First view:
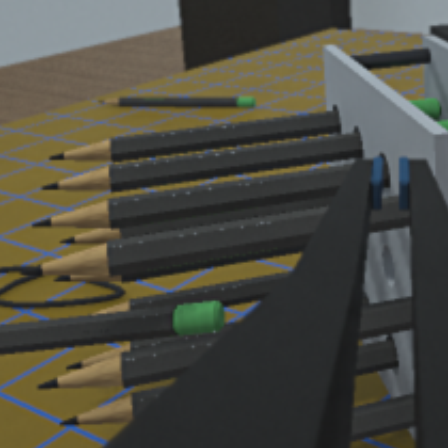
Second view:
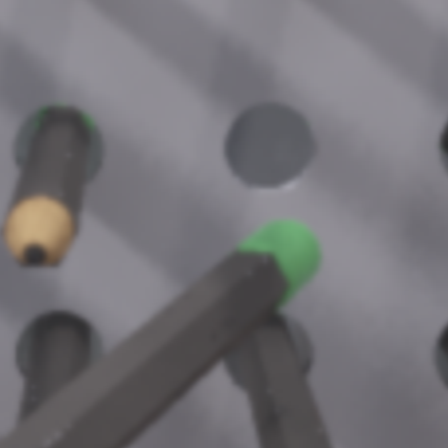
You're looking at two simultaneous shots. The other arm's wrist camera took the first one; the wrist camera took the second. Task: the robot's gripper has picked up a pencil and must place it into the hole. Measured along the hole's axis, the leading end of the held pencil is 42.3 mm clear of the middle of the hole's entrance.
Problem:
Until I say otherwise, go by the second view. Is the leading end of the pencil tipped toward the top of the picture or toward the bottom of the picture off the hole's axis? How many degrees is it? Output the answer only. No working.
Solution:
6 degrees up

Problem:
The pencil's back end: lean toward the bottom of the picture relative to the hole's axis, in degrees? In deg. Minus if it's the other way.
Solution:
6

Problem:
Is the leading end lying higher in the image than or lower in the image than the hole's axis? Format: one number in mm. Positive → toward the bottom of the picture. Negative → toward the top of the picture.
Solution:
6

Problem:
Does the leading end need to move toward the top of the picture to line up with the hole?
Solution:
Yes

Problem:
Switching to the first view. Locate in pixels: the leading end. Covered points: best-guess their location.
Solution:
(221,315)

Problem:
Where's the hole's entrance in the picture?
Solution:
(388,265)

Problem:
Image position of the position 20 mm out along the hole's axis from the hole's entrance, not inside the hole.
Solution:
(311,279)

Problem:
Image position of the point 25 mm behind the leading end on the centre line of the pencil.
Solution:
(122,326)

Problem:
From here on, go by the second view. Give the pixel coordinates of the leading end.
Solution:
(289,251)

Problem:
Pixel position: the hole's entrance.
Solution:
(270,147)

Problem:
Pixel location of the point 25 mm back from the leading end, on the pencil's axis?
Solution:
(208,321)

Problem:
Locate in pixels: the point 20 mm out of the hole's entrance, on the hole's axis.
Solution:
(281,169)

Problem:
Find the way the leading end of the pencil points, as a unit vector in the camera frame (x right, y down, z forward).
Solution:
[0.44, -0.27, 0.85]

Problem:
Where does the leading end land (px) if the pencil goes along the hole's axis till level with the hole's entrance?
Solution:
(263,194)

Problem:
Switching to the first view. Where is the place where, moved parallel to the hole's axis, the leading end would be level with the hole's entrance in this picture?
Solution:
(388,284)
